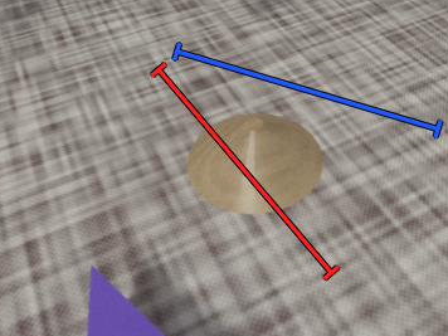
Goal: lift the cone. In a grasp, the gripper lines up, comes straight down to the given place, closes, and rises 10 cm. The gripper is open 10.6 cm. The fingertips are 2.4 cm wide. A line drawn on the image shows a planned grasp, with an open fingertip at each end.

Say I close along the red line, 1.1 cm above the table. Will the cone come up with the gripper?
No.
